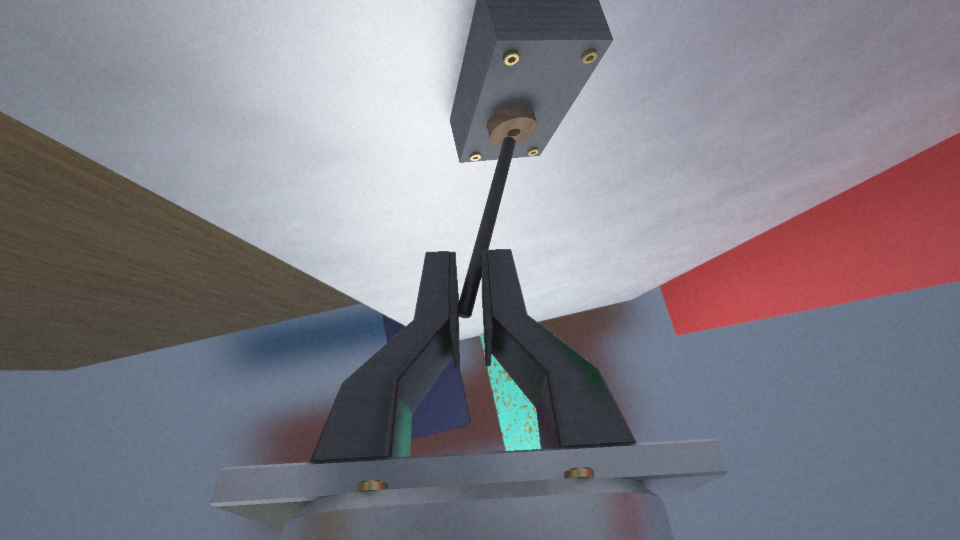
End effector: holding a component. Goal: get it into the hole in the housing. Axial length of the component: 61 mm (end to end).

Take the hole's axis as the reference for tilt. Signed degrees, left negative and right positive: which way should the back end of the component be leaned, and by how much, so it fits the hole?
+22°
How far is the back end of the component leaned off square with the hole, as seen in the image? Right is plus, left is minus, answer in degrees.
-22°
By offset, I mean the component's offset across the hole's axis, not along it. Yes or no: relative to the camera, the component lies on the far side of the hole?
No
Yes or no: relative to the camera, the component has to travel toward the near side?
No
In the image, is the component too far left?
Yes
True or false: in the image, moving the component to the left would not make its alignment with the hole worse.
False
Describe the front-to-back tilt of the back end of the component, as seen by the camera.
Leaning toward the camera
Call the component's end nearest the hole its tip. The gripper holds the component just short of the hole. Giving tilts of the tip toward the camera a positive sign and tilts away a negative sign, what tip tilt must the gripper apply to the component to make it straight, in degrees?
+18°
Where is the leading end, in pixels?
[509, 140]
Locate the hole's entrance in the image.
[513, 132]
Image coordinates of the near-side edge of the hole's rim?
[512, 129]
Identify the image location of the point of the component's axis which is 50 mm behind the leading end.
[473, 278]
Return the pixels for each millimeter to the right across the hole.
2.8
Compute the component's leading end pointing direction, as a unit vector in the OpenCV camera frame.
[0.22, -0.87, 0.44]
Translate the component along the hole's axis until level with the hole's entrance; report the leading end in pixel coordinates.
[502, 113]
